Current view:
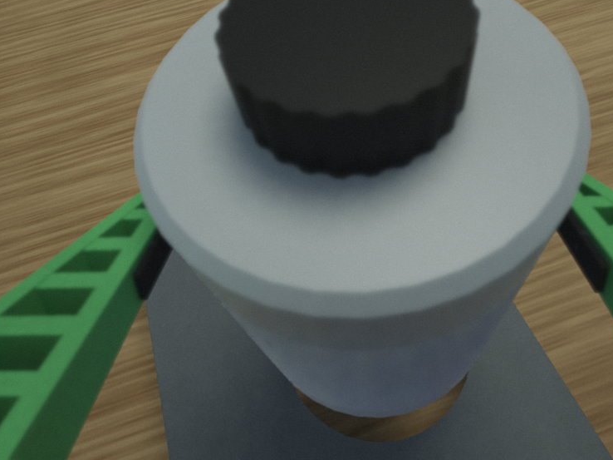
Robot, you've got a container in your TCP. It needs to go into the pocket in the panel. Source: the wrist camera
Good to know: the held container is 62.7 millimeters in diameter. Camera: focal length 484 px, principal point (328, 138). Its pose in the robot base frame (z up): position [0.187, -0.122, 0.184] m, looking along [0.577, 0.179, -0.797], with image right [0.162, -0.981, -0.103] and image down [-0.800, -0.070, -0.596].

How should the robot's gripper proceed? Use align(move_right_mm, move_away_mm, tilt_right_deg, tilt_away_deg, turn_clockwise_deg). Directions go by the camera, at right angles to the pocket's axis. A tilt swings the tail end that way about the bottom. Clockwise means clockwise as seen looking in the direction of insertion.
align(0.0, -0.3, 0, 0, 0)
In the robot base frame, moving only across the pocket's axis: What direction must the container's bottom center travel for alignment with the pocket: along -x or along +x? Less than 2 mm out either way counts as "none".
none
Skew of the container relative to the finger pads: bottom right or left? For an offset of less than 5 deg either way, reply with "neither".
neither
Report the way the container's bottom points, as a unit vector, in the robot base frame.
[0.00, 0.00, -1.00]
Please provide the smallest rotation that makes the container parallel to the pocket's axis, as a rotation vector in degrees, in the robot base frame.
[0, 0, 0]
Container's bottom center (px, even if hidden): (370, 287)
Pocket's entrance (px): (374, 331)
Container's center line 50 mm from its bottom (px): (361, 196)
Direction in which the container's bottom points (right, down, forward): [0.10, 0.59, 0.80]
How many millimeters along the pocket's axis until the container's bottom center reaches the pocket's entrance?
Hard to tell when looking along the axis: about 26 to 45 mm. A look from the side would settle it.
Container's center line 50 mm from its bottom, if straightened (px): (361, 195)
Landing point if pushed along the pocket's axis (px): (374, 330)
